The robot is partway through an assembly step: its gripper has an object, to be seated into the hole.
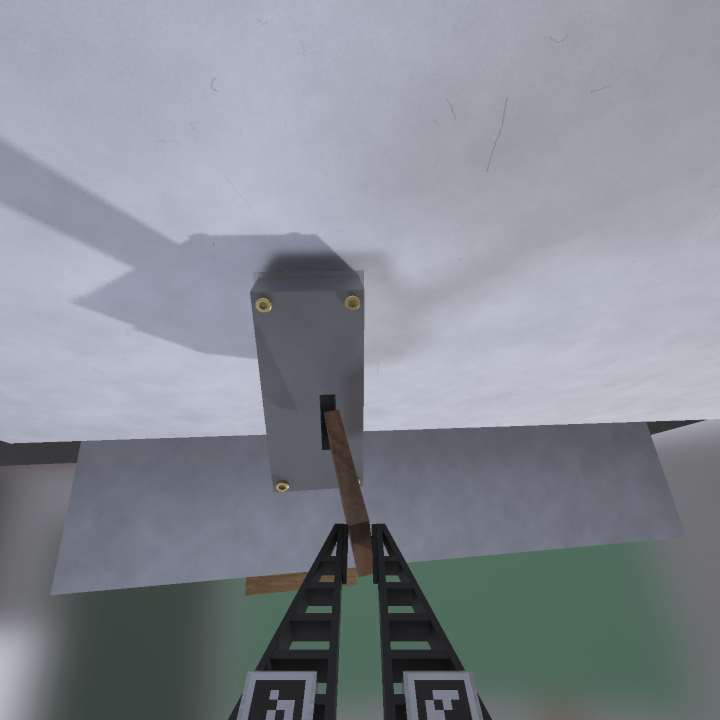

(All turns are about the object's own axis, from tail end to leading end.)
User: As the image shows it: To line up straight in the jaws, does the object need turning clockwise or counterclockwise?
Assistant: Clockwise

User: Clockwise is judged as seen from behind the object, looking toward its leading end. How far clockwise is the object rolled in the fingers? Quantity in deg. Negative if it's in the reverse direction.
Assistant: -5

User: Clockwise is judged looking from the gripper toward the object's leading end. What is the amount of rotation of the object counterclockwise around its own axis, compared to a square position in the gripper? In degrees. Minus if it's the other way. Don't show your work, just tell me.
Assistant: 5

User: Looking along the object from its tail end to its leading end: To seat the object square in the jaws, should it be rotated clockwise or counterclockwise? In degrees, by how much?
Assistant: Clockwise, 5°
